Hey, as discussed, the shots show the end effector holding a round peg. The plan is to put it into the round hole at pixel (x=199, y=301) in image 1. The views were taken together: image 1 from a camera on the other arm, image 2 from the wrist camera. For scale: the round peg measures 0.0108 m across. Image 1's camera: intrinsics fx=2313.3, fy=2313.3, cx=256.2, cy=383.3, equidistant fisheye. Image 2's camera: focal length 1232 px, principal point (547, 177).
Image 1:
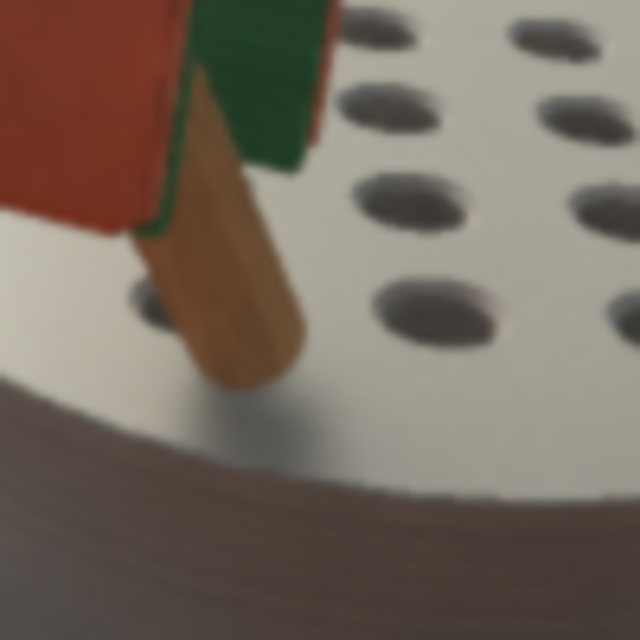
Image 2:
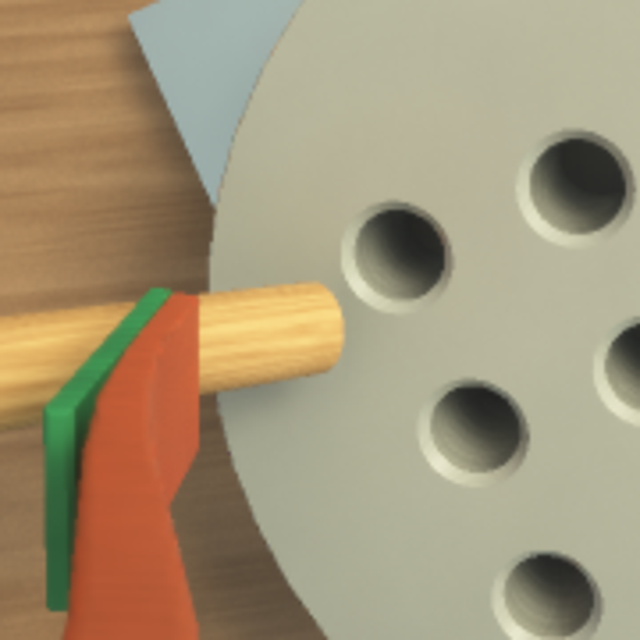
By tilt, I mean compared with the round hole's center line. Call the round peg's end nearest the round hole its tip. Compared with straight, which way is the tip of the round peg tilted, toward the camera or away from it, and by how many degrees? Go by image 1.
Away from the camera, 30°
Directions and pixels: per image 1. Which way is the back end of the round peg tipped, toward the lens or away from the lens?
Toward the lens
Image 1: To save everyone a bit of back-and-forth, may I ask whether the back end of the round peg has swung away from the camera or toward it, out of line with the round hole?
Toward
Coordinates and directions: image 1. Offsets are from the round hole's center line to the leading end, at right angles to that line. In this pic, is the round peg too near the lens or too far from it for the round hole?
Too near
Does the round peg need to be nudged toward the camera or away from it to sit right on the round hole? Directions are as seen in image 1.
Away from it
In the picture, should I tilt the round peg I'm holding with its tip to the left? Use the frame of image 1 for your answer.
Yes
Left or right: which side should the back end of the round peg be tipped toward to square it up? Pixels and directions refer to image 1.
Right
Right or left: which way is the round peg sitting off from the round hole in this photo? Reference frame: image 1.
right
